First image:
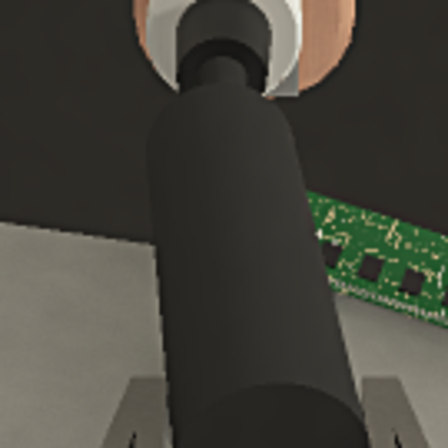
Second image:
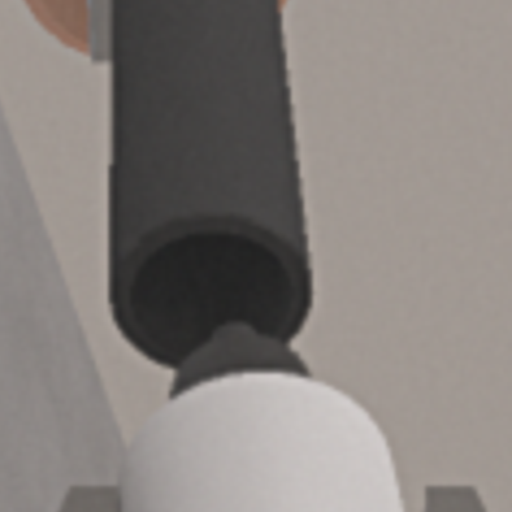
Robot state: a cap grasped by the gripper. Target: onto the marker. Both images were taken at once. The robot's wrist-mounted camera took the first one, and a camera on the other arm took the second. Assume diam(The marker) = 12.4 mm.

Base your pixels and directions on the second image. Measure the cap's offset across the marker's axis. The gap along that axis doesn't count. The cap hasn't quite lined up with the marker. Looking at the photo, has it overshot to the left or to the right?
It has overshot to the left.
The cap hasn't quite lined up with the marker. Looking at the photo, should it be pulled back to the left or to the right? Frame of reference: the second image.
It should be pulled back to the right.
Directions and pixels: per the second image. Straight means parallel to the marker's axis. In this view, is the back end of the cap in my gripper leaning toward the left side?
No
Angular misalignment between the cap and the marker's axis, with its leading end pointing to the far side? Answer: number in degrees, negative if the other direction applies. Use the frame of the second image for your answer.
+6
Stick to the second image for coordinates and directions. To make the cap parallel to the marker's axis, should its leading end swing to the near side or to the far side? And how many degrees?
6° to the near side
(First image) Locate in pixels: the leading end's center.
(219, 148)
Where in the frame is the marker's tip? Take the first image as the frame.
(220, 109)
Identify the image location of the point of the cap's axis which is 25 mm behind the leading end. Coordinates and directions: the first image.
(238, 262)
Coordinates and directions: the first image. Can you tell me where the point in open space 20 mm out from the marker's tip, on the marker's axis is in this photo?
(216, 198)
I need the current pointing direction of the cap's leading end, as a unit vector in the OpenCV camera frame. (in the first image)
[-0.07, -0.49, 0.87]
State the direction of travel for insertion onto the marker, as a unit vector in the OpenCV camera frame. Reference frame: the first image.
[0.03, -0.53, 0.85]
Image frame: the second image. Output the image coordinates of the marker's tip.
(234, 341)
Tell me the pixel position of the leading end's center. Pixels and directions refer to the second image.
(211, 297)
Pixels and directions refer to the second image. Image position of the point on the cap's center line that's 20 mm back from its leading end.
(203, 162)
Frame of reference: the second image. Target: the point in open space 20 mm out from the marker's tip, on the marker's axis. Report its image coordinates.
(216, 218)
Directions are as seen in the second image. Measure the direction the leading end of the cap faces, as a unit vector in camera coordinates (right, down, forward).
[0.06, 0.58, -0.81]
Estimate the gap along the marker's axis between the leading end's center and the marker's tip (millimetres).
6.9
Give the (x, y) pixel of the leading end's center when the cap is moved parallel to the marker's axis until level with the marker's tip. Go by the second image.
(217, 343)
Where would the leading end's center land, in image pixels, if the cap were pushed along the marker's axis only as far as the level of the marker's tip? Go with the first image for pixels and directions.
(220, 119)
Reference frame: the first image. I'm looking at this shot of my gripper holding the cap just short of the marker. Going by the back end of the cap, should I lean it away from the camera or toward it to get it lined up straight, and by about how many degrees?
Away from the camera, 2°
